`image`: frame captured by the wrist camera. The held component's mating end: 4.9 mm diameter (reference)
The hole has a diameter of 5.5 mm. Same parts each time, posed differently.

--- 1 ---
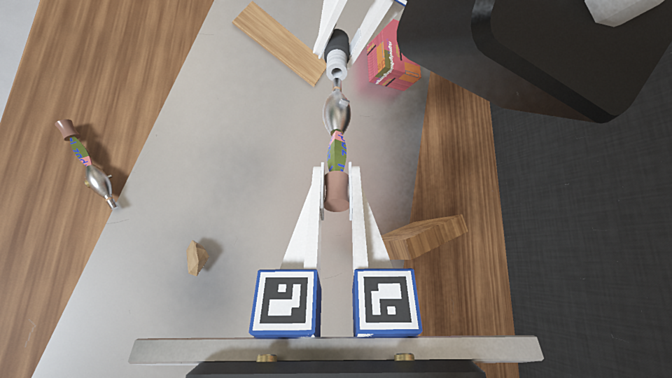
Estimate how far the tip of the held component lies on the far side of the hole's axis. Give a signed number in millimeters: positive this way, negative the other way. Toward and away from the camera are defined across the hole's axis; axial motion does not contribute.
+3
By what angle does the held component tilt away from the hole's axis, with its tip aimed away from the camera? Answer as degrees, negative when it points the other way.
0.0

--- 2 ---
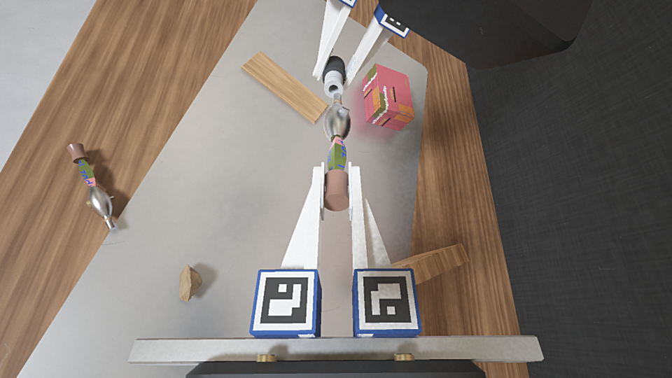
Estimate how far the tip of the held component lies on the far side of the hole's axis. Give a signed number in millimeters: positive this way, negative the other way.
-1
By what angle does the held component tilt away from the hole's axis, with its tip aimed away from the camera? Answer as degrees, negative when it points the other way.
-1.6
